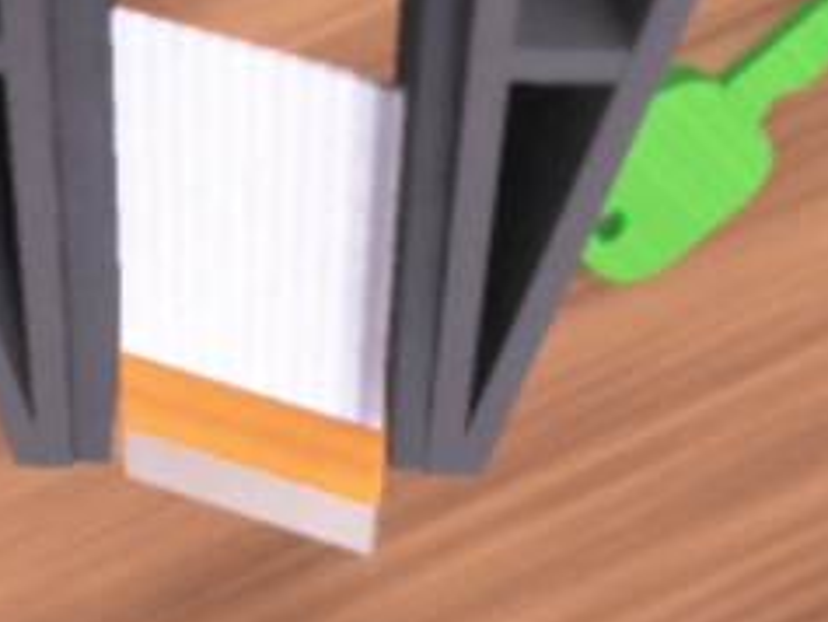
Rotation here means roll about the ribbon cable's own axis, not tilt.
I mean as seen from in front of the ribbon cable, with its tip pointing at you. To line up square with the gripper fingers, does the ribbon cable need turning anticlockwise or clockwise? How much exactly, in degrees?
clockwise, 22°
